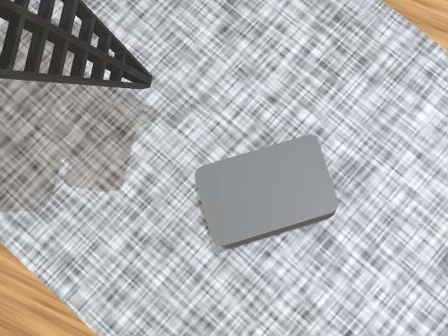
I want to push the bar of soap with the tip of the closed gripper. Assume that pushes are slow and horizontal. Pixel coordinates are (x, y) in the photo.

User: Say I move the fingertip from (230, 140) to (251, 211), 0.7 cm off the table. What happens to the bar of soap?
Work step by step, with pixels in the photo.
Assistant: In the photo, it goes mostly down.
The center of mass is at (267, 192).
The push's line passes left of the center of mass.
Pushing down, left of the center of mass, turns it counterclockwise.
Answer: It slides, and turns counterclockwise by about 35° (seen from above).
